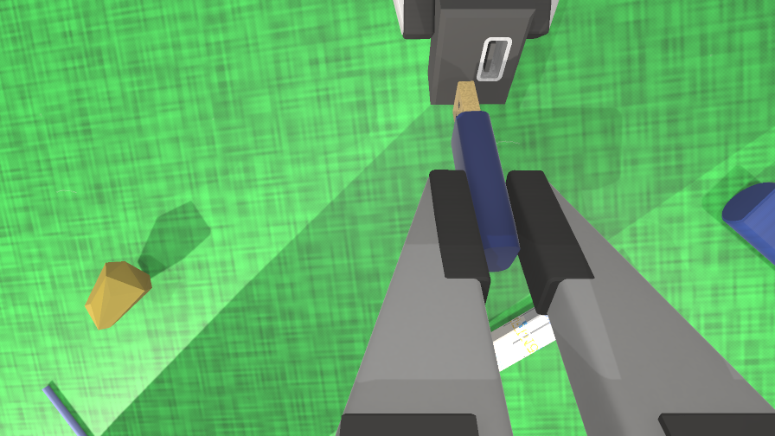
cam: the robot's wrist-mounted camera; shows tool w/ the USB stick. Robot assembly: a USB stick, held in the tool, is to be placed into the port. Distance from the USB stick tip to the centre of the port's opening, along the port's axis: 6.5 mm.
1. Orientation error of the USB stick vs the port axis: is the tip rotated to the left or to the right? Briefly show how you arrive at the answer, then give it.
Tip at [462, 96]
50 mm back along its center line: [494, 256]
If it were straight, that would be at [485, 256]
The difference has a component of 8.9 px to the right
At about 4.51 px/mm, that's 8.9 / 4.51 = 2.0 mm
Its tail end leans asin(2.0 / 50) = 2° that way, so its tip points to the left
=> Left
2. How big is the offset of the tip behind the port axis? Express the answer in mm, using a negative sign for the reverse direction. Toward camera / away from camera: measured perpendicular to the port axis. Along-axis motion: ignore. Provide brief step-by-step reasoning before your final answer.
Tip at [462, 96], port at [493, 60]
Gap along the axis ≈ 6.5 mm
Pushed straight in, it lands at [460, 81]
Its miss has a component of 12.2 px away from the viewer
Scale that way ≈ 2.69 px/mm
Offset = 12.2 / 2.69 = 4.5 mm
=> 4.5
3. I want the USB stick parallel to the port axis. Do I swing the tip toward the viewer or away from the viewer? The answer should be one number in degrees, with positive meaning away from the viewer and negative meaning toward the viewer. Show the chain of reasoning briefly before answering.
If it were straight, the USB stick would be seen about 45° from end-on
It's seen about 46° from end-on
Its tail end leans 46 - 45 = 1° away from the viewer, so its tip points toward the viewer
=> 1
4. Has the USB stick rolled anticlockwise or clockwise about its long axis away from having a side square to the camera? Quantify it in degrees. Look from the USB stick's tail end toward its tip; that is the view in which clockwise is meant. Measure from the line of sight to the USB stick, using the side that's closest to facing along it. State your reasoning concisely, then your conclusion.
Across its tip, its midline runs from [455, 97] to [470, 96]
Square to the camera, that would run from [455, 98] to [470, 94]
So it's rolled about 17° clockwise
=> 17 degrees clockwise
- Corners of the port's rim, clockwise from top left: [488, 40], [508, 40], [497, 78], [479, 78]
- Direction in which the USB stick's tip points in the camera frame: [-0.06, -0.86, 0.50]
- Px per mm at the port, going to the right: 3.7
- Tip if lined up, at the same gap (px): [496, 76]
